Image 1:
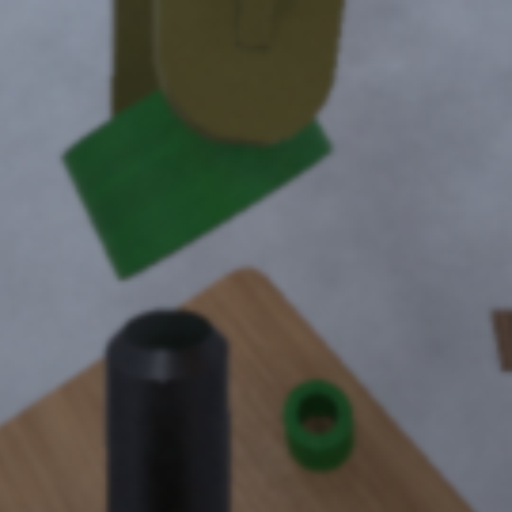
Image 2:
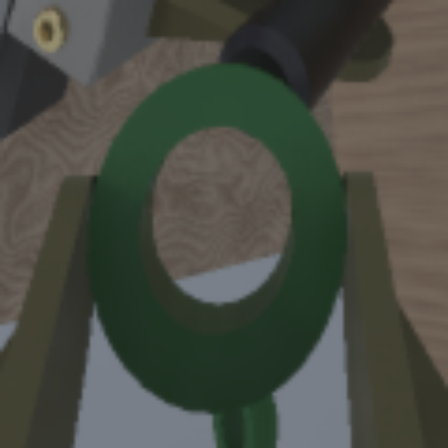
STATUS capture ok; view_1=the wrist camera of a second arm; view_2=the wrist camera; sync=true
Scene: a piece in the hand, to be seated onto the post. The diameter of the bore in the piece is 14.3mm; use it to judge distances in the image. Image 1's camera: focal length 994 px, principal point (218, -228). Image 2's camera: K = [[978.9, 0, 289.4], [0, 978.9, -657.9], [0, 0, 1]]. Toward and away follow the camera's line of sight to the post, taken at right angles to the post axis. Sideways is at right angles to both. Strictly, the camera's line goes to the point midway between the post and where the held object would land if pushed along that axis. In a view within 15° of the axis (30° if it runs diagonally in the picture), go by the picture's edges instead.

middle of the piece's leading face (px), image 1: (229, 214)
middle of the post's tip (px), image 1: (167, 328)
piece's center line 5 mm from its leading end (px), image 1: (204, 166)
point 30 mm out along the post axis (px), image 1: (165, 6)
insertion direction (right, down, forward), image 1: [0.01, 1.00, -0.07]
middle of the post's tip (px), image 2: (256, 89)
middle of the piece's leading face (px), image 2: (221, 207)
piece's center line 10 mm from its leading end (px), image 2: (218, 221)
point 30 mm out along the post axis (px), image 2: (108, 259)
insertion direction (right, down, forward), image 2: [0.39, 0.20, 0.90]
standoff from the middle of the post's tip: 0.96 cm
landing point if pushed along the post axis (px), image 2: (261, 156)
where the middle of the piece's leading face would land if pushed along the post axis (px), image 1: (230, 316)

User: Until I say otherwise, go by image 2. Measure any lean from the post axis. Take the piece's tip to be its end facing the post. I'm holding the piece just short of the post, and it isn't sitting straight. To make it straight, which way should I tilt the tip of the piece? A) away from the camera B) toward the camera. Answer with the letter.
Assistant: B

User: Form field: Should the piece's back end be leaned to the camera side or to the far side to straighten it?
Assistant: The back end should be leaned 33° to the far side.

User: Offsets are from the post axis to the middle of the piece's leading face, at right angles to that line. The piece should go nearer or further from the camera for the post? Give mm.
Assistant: Nearer, 4.4 mm.

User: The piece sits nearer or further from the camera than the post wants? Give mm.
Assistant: Further, 4.4 mm.

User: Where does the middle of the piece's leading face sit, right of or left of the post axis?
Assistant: right

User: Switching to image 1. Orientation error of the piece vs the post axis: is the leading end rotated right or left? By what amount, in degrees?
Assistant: right, 28°

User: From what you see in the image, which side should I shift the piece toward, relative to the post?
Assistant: The left
